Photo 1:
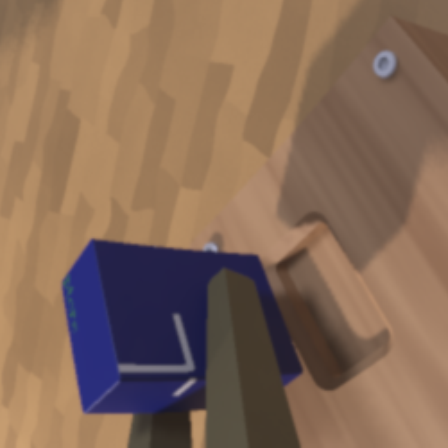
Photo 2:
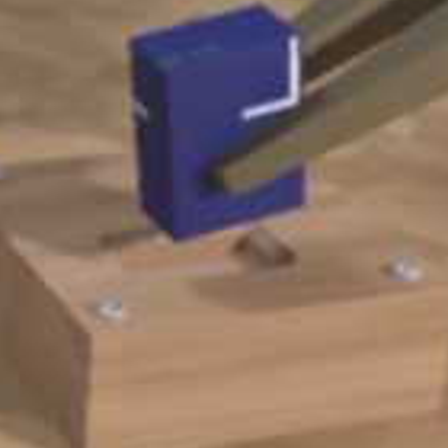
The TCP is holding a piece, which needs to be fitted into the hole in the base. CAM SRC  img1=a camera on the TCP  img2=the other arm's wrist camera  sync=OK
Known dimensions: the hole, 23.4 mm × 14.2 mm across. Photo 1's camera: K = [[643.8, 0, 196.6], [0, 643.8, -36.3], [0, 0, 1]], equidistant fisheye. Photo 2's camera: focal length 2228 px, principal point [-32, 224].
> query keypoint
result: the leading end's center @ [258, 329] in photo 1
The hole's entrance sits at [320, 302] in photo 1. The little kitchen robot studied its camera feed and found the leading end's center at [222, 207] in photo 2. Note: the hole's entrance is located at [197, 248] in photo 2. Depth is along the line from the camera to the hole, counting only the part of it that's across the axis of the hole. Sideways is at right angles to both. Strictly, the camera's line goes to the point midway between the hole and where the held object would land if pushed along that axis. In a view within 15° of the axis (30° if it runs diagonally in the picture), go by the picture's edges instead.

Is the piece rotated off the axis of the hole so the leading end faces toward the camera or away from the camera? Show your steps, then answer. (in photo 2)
If it were straight, the piece would be seen about 66° from end-on
It's seen about 60° from end-on
Its rear end leans 66 - 60 = 6° toward the camera, so its leading end points away from the camera
Answer: Away
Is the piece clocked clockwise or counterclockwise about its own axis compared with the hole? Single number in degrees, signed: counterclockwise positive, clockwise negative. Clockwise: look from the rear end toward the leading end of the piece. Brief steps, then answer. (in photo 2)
Across its leading end, its midline runs from [155, 226] to [287, 188]
Matched to the hole, that would run from [155, 225] to [287, 189]
So it's rolled about 1° counterclockwise
Answer: +1
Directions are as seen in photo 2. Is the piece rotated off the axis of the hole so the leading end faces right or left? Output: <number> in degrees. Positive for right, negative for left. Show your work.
Leading end at [222, 207]
20 mm back along its center line: [216, 87]
If it were straight, that would be at [232, 81]
The difference has a component of 15.5 px left
At about 6.95 px/mm, that's 15.5 / 6.95 = 2.2 mm
Its rear end leans asin(2.2 / 20) = 6° that way, so its leading end points right
Answer: +6
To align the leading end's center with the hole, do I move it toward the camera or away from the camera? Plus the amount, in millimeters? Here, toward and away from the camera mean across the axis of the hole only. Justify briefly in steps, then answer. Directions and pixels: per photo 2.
Photo 2: leading end at [222, 207], hole at [197, 248]
Photo 1: leading end at [258, 329], hole at [320, 302]
Let g be the gap along the axis, d the offset away from photo 2's camera, and s the offset to the right in photo 2
s ≈ 3.1 mm
In photo 2 it looks 6.5 mm out along the axis: 0.91 g + 0.42 d = 6.5
In photo 1 it looks 10.2 mm out along the axis: 0.65 g - 0.76 d + 0.05 s = 10.2
Solving: g = 9.5 mm, d = -5.1 mm
Answer: 5.1 mm away
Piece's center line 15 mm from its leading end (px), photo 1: [173, 330]
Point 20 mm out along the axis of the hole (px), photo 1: [227, 316]
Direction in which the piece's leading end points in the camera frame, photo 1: [0.85, 0.29, 0.44]
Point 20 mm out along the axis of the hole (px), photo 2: [207, 127]
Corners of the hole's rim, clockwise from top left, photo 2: [109, 238], [246, 221], [287, 259], [146, 277]
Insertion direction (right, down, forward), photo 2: [-0.03, 0.91, 0.42]
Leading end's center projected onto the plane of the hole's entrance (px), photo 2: [217, 264]
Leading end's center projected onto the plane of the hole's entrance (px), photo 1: [299, 322]
